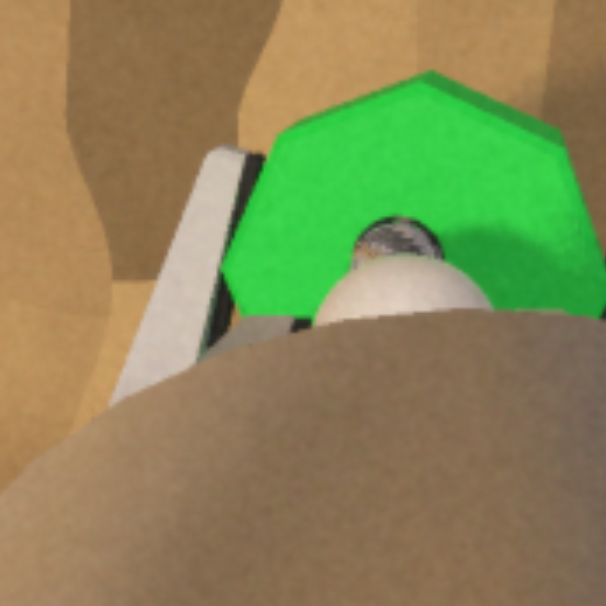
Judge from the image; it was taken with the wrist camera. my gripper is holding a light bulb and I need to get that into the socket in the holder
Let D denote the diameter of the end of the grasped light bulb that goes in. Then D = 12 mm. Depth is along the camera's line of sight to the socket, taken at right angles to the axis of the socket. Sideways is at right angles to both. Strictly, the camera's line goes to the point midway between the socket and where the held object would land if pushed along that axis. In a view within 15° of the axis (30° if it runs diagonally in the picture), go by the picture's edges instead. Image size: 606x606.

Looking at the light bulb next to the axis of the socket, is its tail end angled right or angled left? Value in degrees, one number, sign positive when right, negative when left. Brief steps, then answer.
Leading end at (395, 263)
10 mm back along its center line: (399, 294)
If it were straight, that would be at (386, 283)
The difference has a component of 16.0 px right
At about 8.17 px/mm, that's 16.0 / 8.17 = 2.0 mm
Its tail end leans asin(2.0 / 10) = 12° that way, so its leading end points left
So: 12

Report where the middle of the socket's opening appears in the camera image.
(398, 261)

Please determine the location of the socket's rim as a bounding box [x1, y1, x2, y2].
[351, 216, 444, 306]

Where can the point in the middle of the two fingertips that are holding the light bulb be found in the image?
(404, 333)

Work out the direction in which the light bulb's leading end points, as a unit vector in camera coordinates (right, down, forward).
[-0.02, -0.38, 0.92]

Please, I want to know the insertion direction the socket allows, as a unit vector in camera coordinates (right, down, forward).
[0.14, -0.25, 0.96]

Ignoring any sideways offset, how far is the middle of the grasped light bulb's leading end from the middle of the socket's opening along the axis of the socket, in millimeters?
1.2 mm

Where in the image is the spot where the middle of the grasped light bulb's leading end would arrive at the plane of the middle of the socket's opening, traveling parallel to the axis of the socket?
(396, 261)
